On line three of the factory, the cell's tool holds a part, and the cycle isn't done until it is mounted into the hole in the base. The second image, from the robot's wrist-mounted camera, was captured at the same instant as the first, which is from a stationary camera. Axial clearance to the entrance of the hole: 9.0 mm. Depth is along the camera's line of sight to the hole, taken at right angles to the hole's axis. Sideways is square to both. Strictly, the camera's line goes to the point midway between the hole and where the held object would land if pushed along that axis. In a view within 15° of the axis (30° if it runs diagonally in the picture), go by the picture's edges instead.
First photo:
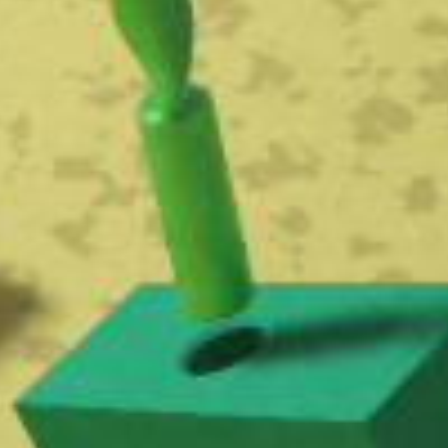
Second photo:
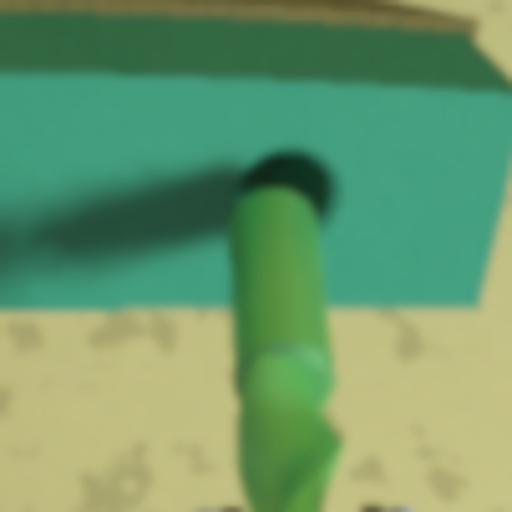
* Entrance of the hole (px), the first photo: [224, 345]
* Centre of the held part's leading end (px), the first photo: [219, 303]
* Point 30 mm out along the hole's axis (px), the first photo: [153, 195]
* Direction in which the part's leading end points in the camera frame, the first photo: [0.25, 0.85, 0.47]
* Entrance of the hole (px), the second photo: [285, 199]
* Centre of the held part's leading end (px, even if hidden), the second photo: [272, 223]
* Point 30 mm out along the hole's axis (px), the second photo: [343, 303]
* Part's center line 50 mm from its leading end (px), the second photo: [289, 450]
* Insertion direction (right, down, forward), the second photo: [-0.20, -0.60, 0.78]
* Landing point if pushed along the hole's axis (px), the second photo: [257, 194]
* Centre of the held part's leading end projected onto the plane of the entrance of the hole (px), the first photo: [241, 348]
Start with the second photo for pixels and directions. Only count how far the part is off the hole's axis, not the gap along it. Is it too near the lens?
Yes
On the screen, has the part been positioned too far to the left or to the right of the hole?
It has been positioned too far to the left.
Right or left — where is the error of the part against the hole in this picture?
Left
